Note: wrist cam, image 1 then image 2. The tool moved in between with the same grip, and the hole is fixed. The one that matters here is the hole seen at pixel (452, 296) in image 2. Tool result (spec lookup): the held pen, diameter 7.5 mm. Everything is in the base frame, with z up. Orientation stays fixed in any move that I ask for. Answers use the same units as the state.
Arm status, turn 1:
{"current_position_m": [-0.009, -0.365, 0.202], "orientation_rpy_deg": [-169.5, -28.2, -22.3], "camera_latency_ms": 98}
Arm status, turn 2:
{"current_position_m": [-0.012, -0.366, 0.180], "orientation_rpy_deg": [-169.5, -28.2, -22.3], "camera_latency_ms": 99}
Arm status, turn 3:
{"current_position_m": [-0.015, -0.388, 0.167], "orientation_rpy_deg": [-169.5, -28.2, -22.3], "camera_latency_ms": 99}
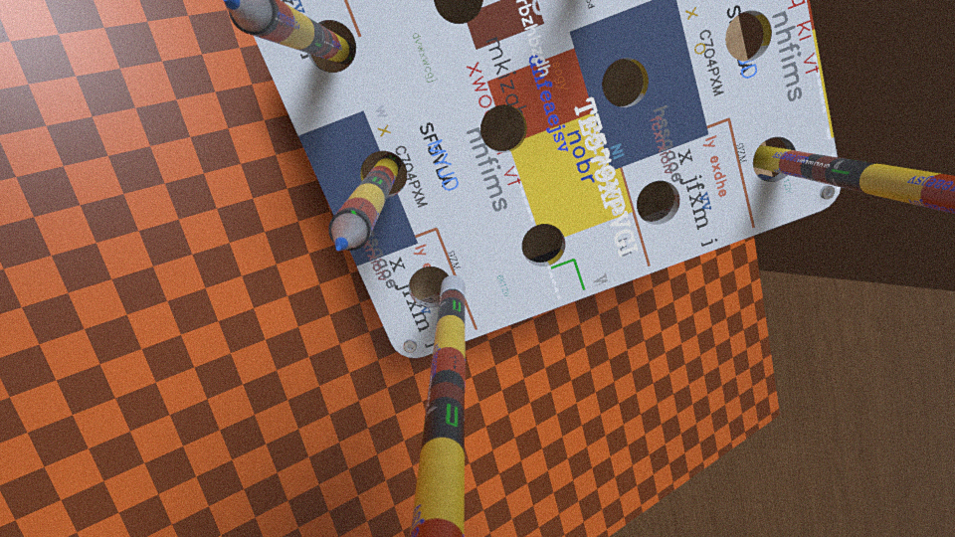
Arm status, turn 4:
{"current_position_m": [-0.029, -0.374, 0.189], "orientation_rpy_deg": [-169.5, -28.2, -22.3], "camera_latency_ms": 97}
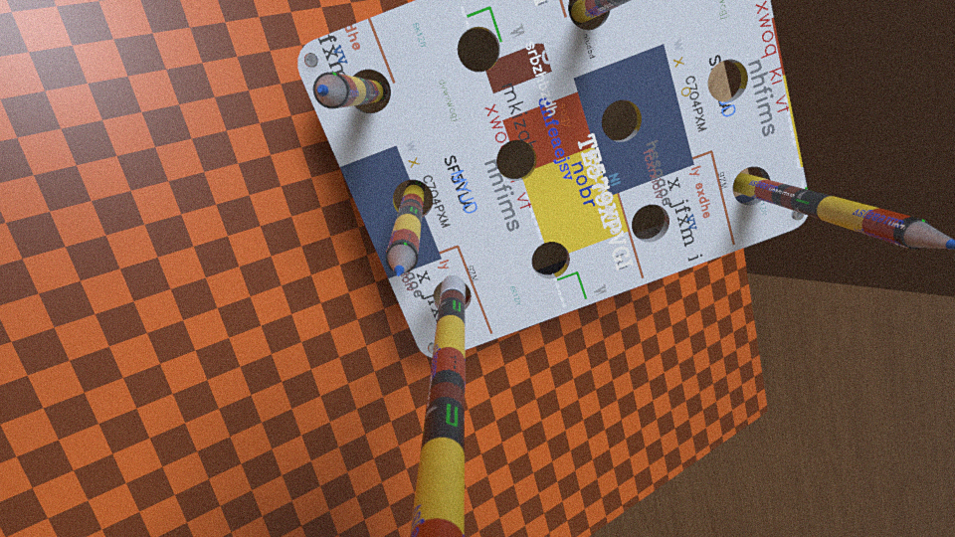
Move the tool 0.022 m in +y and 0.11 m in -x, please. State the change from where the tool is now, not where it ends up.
[-0.110, 0.022, 0.000]
